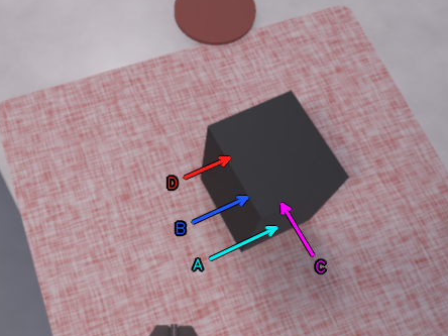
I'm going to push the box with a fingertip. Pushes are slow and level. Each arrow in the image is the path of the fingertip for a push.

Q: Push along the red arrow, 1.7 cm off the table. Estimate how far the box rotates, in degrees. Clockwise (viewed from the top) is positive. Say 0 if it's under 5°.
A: 17
